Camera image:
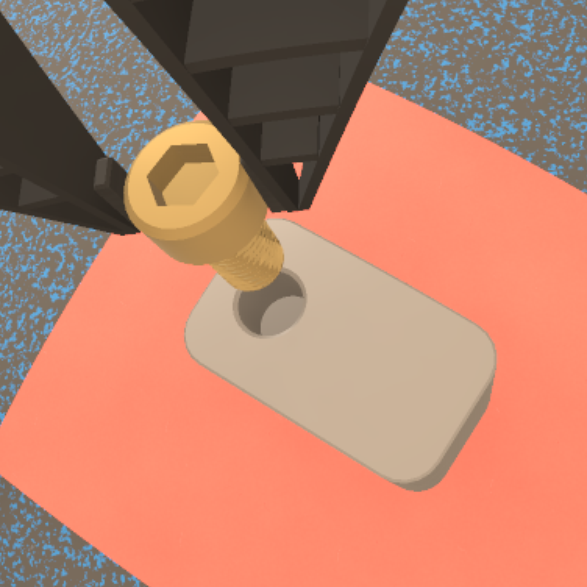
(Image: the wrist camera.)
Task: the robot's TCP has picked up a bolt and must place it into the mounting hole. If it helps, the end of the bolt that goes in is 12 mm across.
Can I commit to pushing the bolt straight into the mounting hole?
No. Shift the bolt 1 mm right and 5 mm toward the bottom of the picture. Then push it straight in.
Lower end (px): (253, 261)
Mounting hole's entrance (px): (269, 301)
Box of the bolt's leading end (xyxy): [223, 232, 284, 291]
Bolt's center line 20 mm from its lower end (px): (218, 218)
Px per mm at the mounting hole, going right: 5.1
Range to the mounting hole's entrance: 14.3 cm
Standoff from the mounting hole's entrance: 10 mm
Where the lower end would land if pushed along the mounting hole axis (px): (267, 279)
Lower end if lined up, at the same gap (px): (254, 285)
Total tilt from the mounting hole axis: 0°
